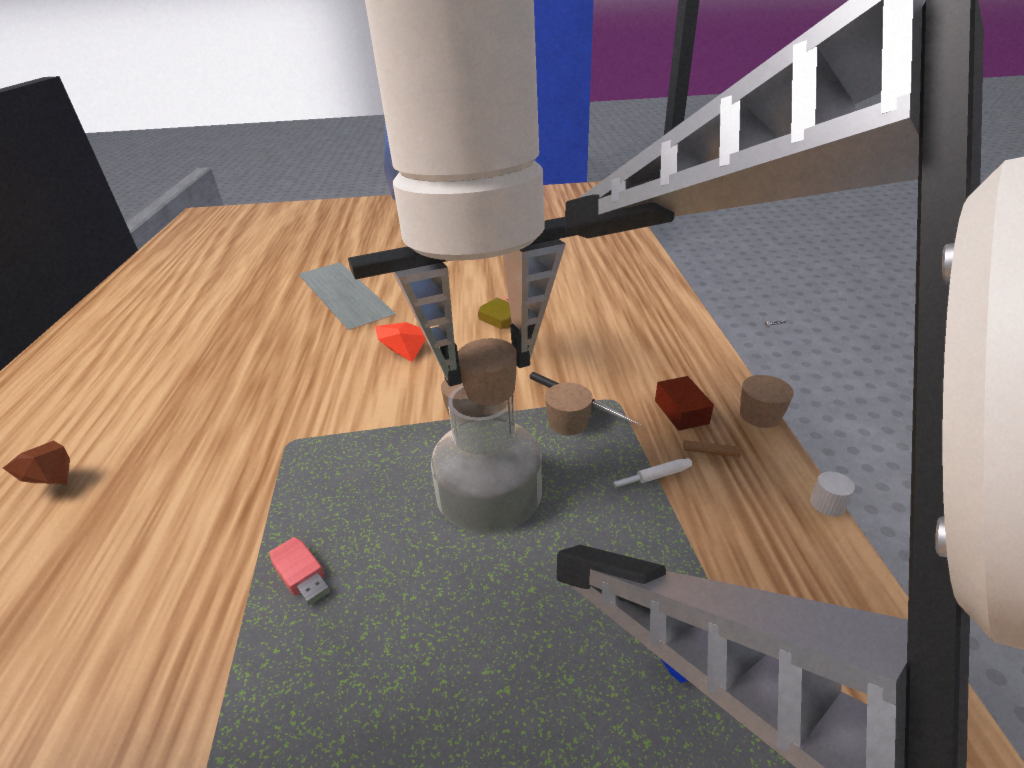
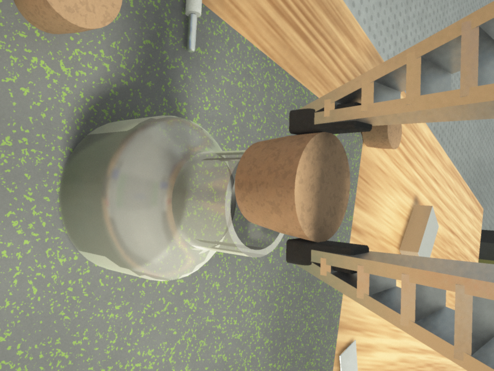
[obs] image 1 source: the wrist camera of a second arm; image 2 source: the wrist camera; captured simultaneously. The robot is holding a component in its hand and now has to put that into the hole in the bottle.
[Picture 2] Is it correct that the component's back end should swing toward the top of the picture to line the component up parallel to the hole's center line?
Yes
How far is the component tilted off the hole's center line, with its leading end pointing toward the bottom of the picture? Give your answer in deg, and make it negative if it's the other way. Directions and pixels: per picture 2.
-2
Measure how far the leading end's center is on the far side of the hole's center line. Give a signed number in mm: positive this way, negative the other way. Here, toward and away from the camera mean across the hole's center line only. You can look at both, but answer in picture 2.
-3.0
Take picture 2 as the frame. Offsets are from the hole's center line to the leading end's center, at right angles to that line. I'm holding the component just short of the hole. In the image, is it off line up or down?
up
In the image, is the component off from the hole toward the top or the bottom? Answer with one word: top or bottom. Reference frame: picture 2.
top
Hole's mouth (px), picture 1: (480, 399)
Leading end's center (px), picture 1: (490, 389)
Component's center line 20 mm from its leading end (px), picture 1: (486, 359)
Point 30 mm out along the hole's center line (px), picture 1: (476, 352)
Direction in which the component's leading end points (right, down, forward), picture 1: [0.08, 0.79, 0.61]
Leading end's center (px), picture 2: (261, 182)
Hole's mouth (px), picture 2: (261, 203)
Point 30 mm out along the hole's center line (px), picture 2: (344, 208)
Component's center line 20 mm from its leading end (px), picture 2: (316, 186)
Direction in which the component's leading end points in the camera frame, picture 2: [-0.77, -0.06, 0.63]
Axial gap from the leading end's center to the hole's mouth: 2.2 mm
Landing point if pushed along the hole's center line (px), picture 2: (256, 182)
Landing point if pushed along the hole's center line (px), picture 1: (490, 393)
